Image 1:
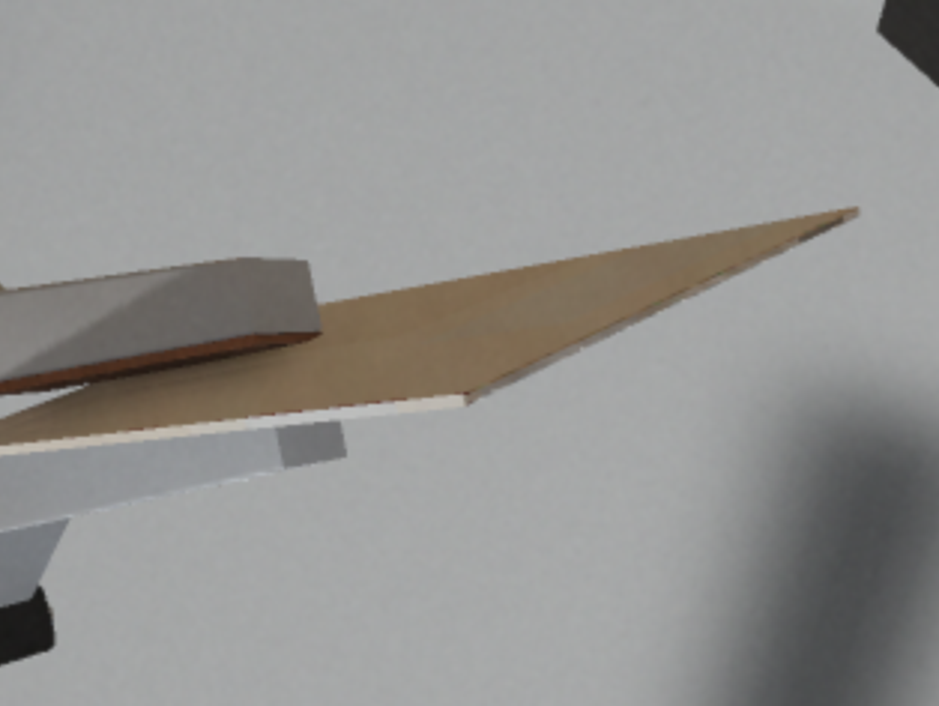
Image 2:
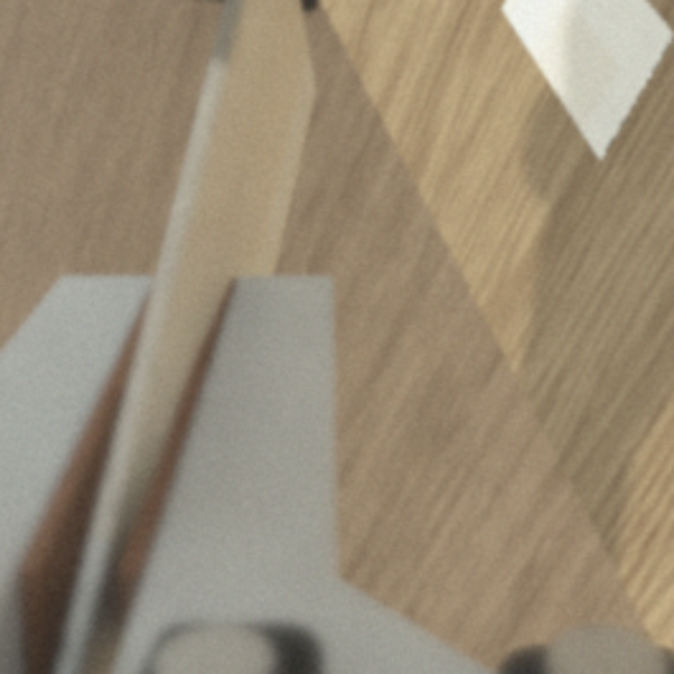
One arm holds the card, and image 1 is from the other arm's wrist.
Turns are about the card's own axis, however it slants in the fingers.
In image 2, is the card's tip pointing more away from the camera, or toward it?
Away
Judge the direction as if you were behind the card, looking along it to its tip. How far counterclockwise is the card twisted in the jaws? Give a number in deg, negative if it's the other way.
-12
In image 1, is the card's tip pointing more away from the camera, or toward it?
Toward
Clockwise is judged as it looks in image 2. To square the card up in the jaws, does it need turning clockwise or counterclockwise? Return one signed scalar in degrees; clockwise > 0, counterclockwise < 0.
-12
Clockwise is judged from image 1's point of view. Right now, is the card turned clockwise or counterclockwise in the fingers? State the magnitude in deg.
Counterclockwise, 12°
